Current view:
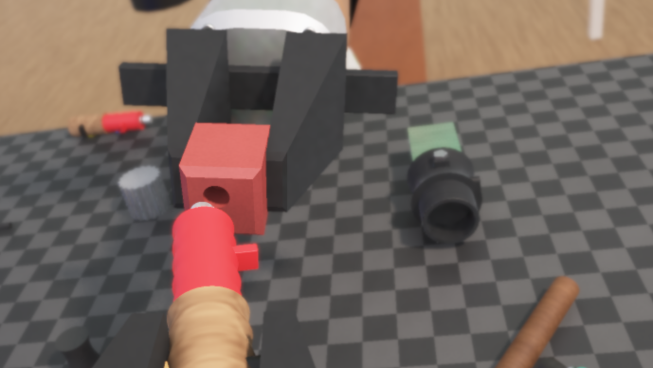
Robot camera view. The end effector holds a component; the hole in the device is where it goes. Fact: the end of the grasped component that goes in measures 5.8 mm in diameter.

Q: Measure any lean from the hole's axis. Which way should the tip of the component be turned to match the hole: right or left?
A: Right
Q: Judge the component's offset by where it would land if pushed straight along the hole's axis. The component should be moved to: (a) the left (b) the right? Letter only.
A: b
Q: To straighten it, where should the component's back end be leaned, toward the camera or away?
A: It should be leaned away from the camera.
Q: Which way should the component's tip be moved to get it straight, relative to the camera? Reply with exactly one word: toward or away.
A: toward
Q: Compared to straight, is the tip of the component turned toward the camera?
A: No
